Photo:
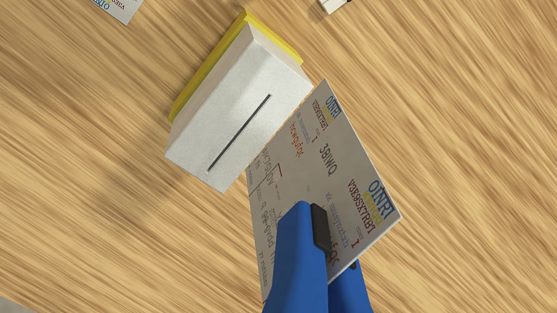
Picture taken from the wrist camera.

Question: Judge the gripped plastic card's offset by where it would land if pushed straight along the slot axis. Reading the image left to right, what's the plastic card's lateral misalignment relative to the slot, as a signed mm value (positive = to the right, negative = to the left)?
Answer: +22 mm
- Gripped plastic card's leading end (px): (283, 126)
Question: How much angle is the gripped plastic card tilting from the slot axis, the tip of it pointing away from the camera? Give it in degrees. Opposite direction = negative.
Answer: -9
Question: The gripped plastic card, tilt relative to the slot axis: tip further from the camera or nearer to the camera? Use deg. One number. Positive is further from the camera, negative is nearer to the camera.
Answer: -9
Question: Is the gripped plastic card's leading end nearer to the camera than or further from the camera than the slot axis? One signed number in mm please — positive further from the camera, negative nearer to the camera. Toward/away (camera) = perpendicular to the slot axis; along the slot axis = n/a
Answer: -17
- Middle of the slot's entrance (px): (237, 134)
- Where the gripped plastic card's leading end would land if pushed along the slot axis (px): (273, 96)
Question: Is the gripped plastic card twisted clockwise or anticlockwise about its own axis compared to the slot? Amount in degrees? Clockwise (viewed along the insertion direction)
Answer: 2° anticlockwise
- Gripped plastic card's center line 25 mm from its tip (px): (293, 158)
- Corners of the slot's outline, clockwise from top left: (267, 95), (269, 97), (209, 171), (206, 170)
